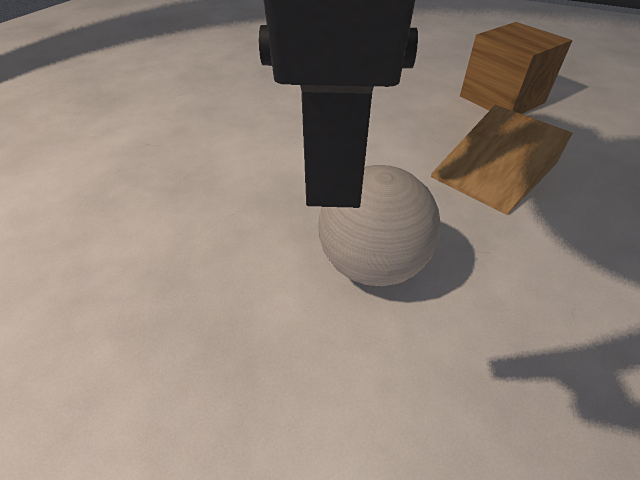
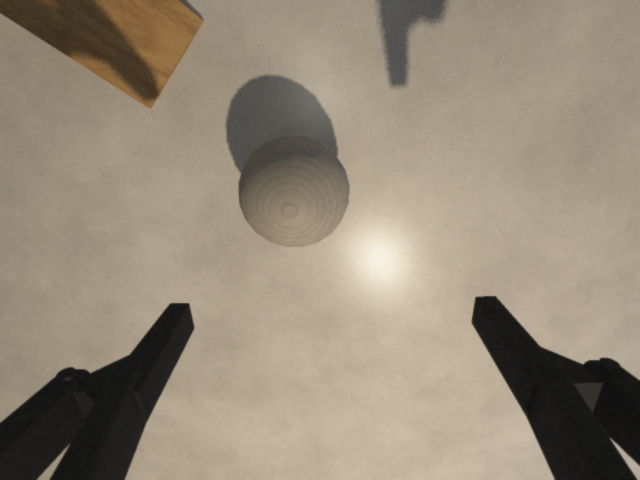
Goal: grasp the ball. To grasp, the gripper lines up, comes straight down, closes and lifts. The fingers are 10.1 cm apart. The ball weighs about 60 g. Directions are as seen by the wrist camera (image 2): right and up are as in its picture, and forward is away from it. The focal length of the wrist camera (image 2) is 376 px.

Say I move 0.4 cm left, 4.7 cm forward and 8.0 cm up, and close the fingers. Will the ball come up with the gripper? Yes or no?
No
